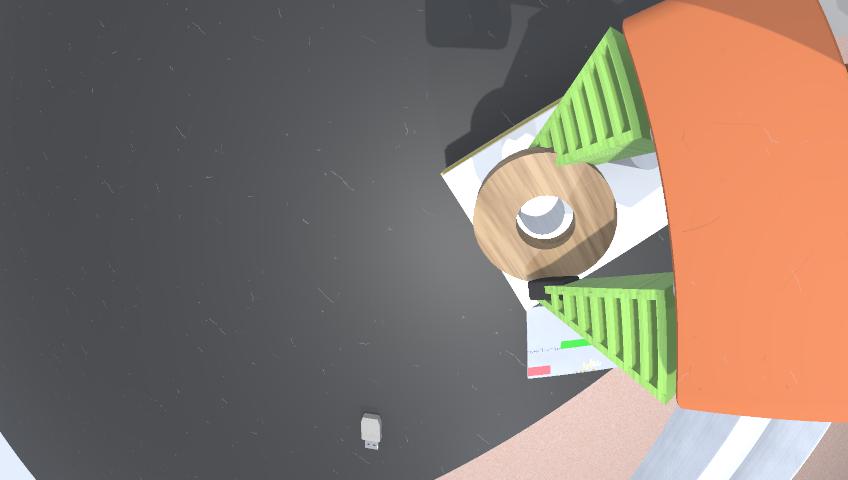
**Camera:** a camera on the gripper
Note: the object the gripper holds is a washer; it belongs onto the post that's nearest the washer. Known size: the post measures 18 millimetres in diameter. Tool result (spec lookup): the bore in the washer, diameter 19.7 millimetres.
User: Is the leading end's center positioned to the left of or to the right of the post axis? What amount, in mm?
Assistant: left, 3.4 mm

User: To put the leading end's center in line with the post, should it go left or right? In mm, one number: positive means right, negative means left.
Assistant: 3.4

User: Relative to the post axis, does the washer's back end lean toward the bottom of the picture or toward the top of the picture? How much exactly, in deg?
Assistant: down, 16 degrees

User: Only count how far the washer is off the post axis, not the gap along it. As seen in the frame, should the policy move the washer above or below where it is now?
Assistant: Below

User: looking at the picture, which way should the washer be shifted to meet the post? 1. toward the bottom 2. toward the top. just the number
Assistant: 1

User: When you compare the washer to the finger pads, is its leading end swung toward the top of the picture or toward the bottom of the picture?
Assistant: up
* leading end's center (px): x=544, y=213
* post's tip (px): x=543, y=212
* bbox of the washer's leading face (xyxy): [475, 146, 613, 271]
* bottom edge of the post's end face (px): x=541, y=234
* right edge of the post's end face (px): x=564, y=213
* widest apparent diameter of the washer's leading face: 138 px
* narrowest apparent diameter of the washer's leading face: 125 px
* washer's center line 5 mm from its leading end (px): x=545, y=220
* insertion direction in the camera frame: [0.12, -0.25, 0.96]
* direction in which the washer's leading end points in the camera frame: [0.22, -0.51, 0.83]

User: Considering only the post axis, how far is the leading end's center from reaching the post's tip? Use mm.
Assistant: Hard to tell when looking along the axis: probably 18 to 35 mm. A side view would help.
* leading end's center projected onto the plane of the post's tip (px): x=535, y=203
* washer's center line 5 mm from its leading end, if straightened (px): x=547, y=216
